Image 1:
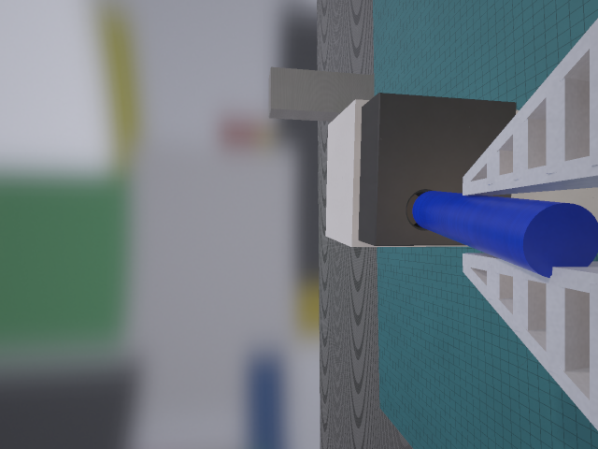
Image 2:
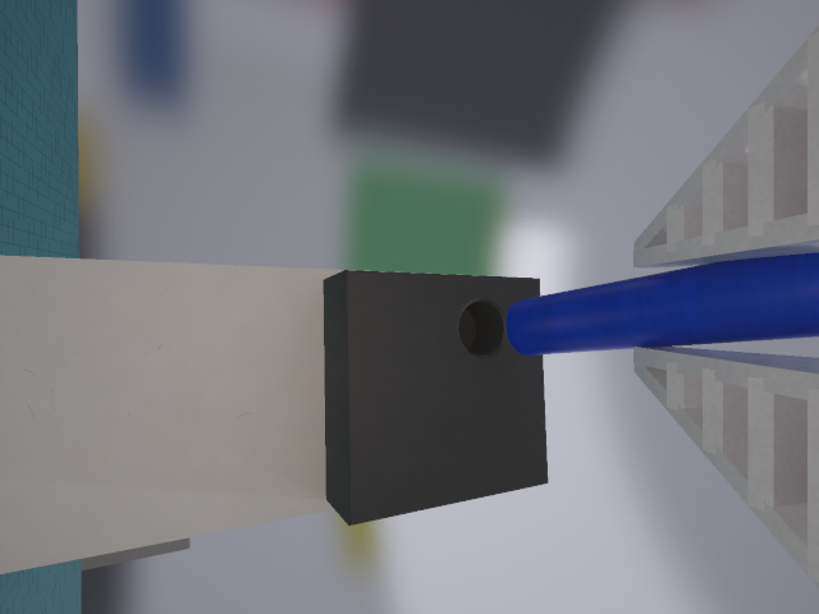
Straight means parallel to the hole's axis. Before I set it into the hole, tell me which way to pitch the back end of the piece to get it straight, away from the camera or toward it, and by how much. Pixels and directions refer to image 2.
Toward the camera by 9.4°
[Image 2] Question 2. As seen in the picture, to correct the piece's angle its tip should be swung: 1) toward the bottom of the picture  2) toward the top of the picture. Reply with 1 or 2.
2
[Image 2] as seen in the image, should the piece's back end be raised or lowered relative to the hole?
it should be lowered.
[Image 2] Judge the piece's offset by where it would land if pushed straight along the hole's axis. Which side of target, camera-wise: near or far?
Far.
